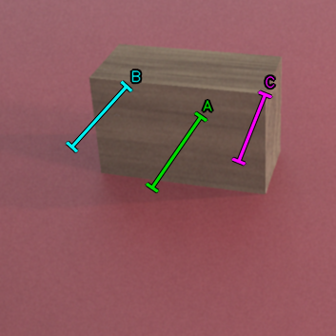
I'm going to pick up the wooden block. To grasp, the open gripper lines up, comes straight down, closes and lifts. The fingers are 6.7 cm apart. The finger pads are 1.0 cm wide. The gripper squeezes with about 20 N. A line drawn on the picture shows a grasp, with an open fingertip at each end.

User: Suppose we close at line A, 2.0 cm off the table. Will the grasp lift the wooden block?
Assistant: No
